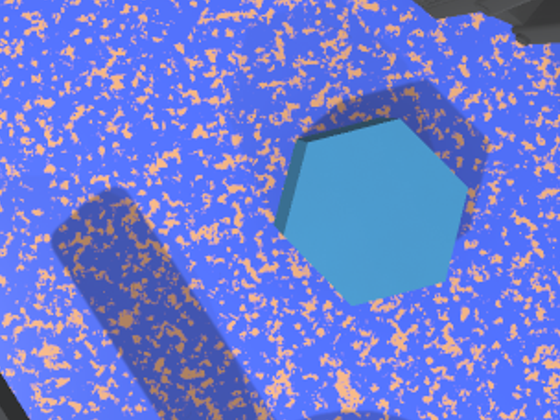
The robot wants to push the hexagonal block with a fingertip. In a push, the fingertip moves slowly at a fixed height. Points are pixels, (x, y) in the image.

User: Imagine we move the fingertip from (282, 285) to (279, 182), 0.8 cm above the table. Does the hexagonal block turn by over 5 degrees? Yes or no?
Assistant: Yes

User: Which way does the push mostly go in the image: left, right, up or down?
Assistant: up
